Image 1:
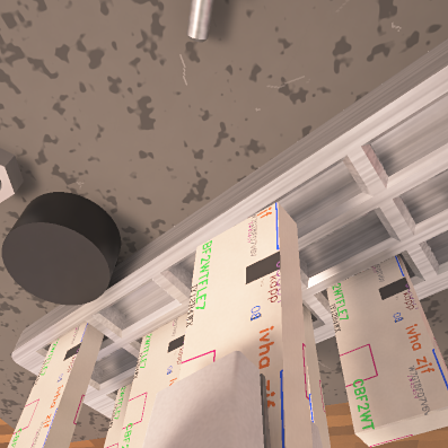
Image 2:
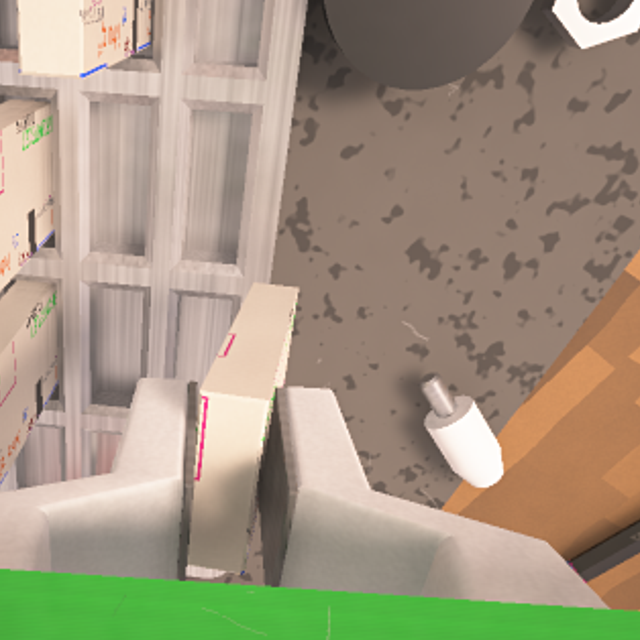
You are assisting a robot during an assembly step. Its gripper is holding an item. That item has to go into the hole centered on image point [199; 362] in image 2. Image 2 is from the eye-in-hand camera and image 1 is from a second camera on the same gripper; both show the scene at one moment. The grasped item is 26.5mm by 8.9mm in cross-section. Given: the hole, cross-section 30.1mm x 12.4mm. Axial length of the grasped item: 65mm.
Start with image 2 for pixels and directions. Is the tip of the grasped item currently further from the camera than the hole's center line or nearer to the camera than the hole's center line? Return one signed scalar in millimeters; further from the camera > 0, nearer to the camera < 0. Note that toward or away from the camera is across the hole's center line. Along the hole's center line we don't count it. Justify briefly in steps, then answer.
Image 2: tip at [267, 349], hole at [199, 362]
Image 1: tip at [244, 234], hole at [308, 207]
Let g be the gap along the axis, d the offset away from image 2's camera, and s the offset to the right in image 2
s ≈ 14.4 mm
In image 2 it looks -5.4 mm out along the axis: 0.4 g + 0.91 d - 0.09 s = -5.4
In image 1 it looks 3.2 mm out along the axis: 0.54 g - 0.29 d - 0.79 s = 3.2
Solving: g = 19.9 mm, d = -13.2 mm
Final answer: -13.2
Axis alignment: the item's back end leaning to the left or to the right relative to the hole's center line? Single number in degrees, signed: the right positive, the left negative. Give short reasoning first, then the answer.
Tip at [267, 349]
50 mm back along its center line: [236, 445]
If it were straight, that would be at [261, 476]
The difference has a component of 29.5 px to the left
At about 6.6 px/mm, that's 29.5 / 6.6 = 4.5 mm
Its back end leans asin(4.5 / 50) = 5° that way, so its tip points to the right
Final answer: -5
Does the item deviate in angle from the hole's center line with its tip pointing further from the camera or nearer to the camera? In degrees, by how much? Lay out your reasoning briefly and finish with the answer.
If it were straight, the item would be seen about 22° from end-on
It's seen about 17° from end-on
Its back end leans 22 - 17 = 5° nearer to the camera, so its tip points further from the camera
Final answer: Further, 5°
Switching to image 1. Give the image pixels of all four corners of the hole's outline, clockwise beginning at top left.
[255, 219], [343, 164], [363, 195], [277, 244]
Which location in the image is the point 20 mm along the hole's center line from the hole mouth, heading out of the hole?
[315, 247]
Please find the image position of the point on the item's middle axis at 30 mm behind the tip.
[241, 325]
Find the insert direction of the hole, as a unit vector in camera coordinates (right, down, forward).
[0.06, -0.69, 0.72]
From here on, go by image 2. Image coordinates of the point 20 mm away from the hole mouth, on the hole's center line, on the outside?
[191, 399]
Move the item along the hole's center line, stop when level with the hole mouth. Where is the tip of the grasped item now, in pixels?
[268, 315]
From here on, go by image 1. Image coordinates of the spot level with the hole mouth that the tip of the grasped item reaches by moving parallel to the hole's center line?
[245, 196]
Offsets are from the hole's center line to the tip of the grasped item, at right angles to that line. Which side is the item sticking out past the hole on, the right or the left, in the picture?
left
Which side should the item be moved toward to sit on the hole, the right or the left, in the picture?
right
